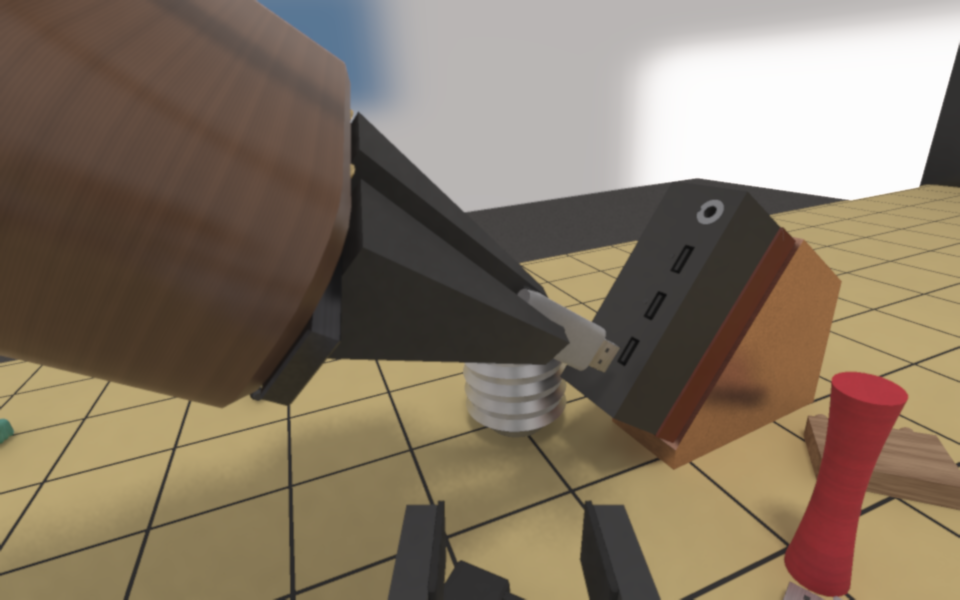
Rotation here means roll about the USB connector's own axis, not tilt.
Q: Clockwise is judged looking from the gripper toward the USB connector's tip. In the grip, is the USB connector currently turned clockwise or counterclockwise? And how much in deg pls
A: counterclockwise, 22.3°

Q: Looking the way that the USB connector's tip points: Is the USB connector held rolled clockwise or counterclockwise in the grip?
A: counterclockwise

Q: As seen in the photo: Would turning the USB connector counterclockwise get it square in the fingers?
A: no

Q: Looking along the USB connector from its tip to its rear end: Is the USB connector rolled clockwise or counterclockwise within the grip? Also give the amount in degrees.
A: clockwise, 22.3°

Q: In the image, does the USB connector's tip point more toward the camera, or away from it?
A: away
